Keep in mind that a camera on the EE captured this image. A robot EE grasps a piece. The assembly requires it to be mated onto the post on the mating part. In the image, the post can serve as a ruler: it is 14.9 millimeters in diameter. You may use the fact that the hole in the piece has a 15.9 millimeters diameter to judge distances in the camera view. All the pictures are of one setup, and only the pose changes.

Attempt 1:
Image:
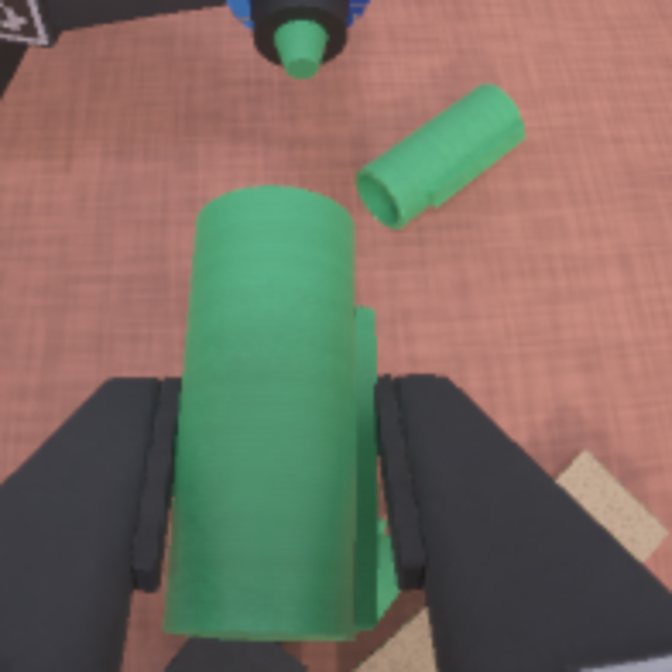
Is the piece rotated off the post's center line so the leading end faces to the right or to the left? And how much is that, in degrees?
right, 2 degrees
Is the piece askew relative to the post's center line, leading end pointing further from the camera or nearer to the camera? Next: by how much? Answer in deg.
0 degrees
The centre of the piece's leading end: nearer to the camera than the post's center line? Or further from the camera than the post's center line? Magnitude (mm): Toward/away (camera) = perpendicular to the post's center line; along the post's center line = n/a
0 mm
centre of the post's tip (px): (301, 69)

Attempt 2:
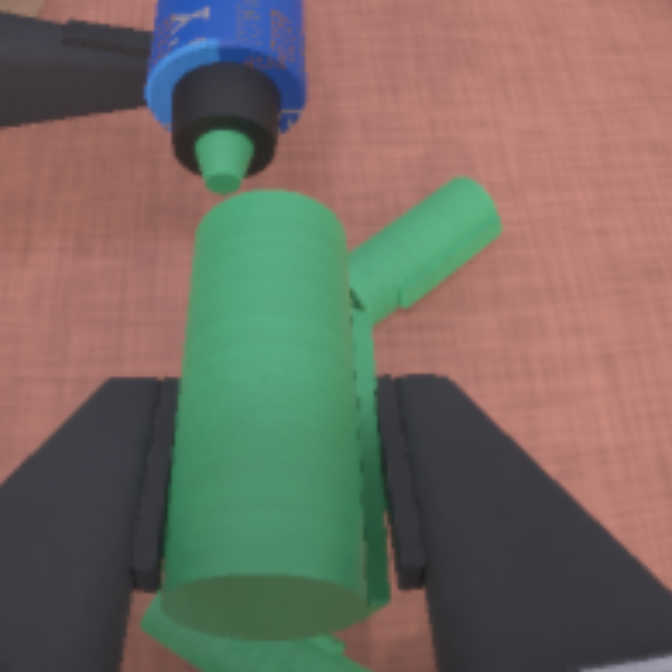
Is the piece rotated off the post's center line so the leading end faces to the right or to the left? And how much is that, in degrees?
right, 1 degree
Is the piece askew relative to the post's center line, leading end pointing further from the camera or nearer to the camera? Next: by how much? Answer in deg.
further, 11 degrees
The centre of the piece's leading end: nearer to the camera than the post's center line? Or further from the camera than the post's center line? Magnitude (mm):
further, 6 mm
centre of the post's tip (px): (222, 184)

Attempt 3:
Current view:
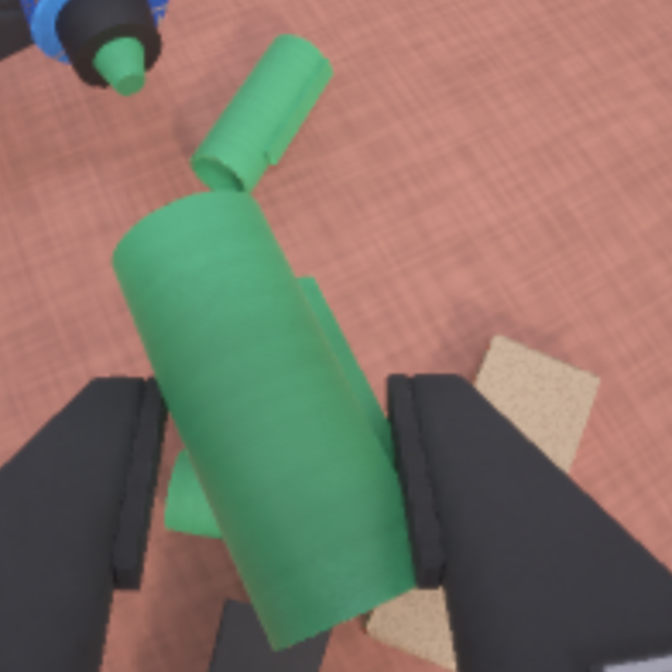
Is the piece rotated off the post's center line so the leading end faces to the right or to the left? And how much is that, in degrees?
0 degrees
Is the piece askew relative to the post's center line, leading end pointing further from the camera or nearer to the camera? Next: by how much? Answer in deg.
0 degrees
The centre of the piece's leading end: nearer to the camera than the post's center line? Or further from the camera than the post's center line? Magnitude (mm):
nearer, 3 mm
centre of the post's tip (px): (130, 84)

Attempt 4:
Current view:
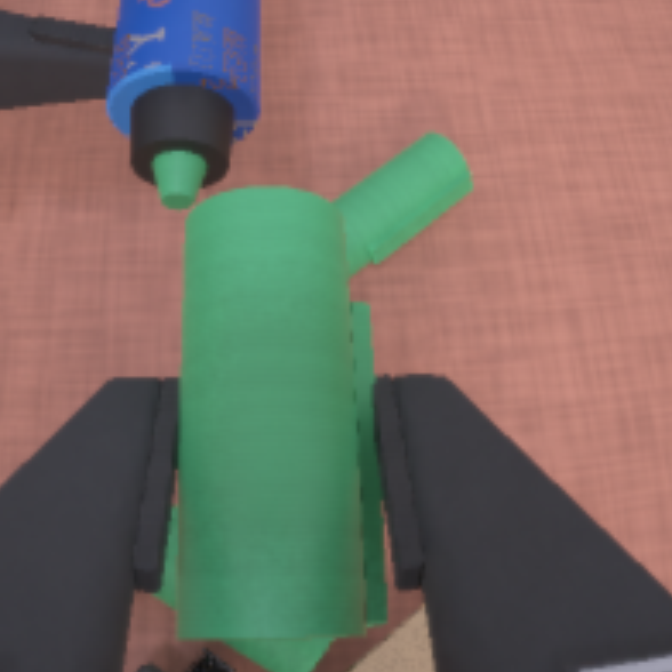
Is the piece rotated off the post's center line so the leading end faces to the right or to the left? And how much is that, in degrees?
left, 1 degree
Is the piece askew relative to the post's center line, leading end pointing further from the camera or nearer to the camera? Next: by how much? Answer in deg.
0 degrees
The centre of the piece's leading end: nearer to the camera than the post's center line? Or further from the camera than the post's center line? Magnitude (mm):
nearer, 8 mm
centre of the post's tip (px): (177, 201)

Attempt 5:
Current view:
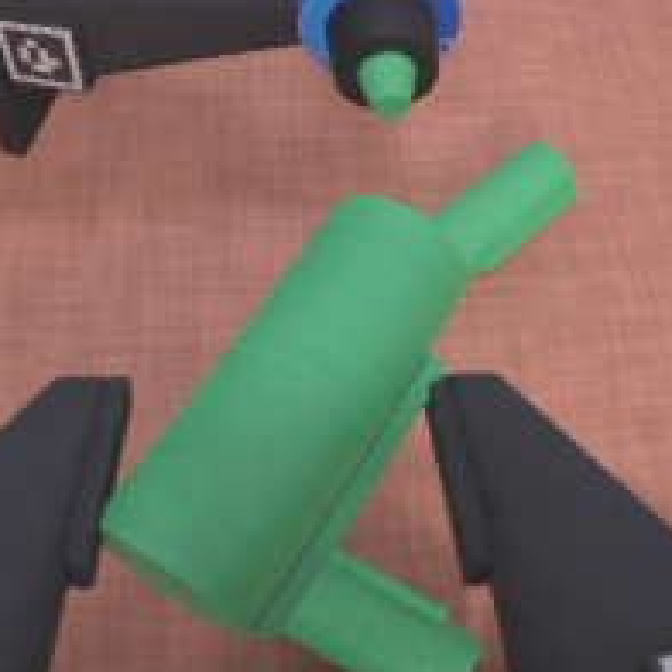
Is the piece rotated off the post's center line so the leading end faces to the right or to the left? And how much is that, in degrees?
right, 32 degrees
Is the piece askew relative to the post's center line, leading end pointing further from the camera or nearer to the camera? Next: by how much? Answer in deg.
further, 8 degrees
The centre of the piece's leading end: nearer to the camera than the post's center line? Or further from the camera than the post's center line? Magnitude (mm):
further, 12 mm
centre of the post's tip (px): (391, 107)

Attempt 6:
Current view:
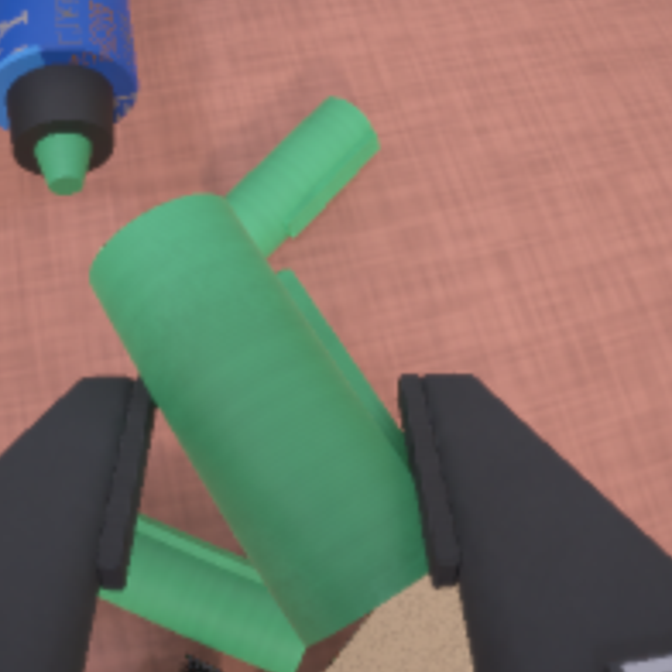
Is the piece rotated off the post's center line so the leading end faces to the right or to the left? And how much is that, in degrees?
left, 21 degrees
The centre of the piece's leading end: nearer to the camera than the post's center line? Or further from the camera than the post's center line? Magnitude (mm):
nearer, 1 mm
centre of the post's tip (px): (66, 186)

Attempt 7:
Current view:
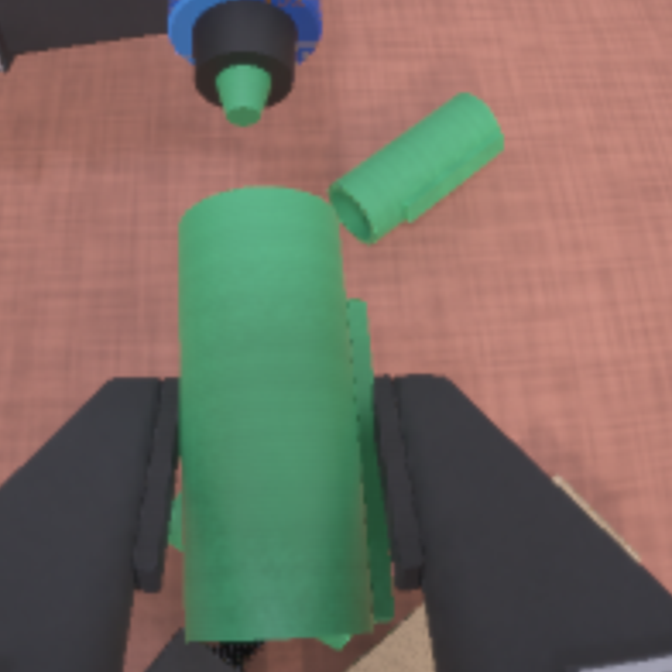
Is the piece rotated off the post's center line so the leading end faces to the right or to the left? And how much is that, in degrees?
left, 3 degrees
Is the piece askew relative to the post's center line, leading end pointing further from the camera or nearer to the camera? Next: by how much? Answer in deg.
nearer, 1 degree
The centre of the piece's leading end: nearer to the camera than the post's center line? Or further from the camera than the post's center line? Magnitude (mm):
0 mm
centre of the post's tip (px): (243, 116)

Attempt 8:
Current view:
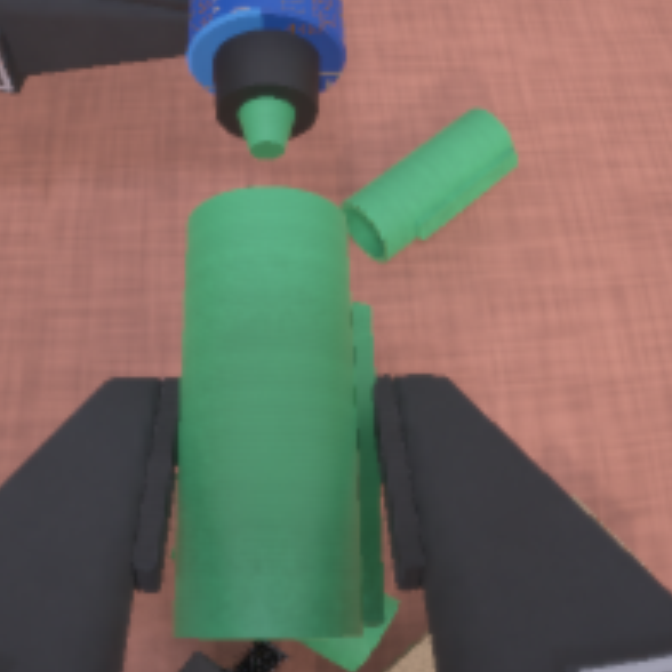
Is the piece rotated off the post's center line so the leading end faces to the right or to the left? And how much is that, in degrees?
0 degrees
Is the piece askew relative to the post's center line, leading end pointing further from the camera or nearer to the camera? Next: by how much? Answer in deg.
0 degrees
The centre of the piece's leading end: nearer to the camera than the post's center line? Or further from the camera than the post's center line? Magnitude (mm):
0 mm
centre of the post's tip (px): (267, 150)
